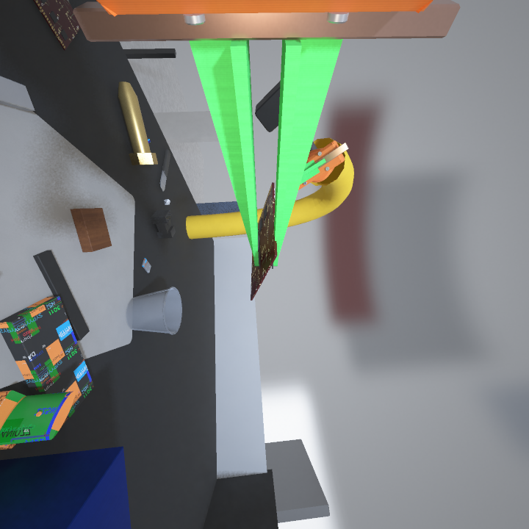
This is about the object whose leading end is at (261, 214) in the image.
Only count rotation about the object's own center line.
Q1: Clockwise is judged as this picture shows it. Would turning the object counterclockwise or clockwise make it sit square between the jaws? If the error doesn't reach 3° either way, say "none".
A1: counterclockwise

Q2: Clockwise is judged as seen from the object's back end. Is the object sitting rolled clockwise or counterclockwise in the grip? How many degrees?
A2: clockwise, 15.5°

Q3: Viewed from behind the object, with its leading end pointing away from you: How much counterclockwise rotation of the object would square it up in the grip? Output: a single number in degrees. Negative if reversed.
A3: 15.5
